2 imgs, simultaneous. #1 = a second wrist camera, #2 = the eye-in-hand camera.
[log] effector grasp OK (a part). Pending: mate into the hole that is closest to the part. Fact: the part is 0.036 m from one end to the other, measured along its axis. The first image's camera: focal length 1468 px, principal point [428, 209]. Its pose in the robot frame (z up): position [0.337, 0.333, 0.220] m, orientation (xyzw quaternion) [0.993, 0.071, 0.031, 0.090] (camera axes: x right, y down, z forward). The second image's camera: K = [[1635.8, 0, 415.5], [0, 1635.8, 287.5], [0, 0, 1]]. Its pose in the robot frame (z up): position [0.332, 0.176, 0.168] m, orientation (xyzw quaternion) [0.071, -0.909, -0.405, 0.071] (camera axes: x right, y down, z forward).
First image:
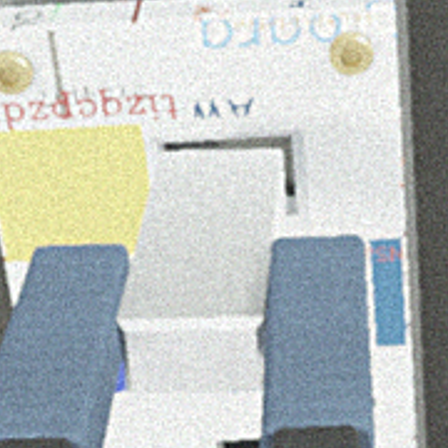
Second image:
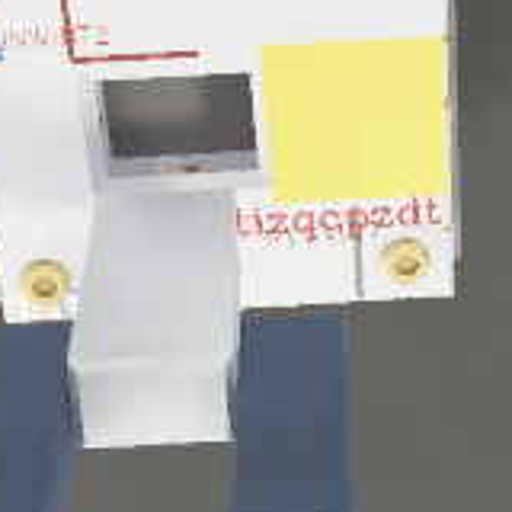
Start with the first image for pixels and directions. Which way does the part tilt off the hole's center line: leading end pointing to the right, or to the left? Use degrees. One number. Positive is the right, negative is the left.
1
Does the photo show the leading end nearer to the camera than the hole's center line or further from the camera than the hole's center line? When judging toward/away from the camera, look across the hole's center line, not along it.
nearer
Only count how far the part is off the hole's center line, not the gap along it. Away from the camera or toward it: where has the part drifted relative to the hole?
Toward it
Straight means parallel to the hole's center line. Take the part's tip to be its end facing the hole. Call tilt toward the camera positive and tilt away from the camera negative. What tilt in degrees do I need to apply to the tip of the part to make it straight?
-2°
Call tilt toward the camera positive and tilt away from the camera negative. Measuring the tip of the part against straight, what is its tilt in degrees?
+2°
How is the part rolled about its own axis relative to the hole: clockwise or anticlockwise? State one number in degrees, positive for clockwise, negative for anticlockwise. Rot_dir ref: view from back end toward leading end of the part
2
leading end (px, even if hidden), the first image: [224, 180]
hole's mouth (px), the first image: [228, 185]
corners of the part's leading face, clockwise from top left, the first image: [168, 154], [275, 152], [278, 205], [174, 207]
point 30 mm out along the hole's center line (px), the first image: [213, 316]
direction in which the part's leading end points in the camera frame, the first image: [-0.03, -0.51, 0.86]
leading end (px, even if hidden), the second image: [170, 226]
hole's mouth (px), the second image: [176, 131]
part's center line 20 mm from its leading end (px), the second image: [161, 318]
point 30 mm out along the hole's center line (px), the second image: [156, 263]
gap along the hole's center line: 10.4 mm
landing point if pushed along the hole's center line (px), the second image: [176, 183]
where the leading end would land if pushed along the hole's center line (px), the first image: [229, 141]
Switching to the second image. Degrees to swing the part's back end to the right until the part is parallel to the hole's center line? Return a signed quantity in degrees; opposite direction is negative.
-1
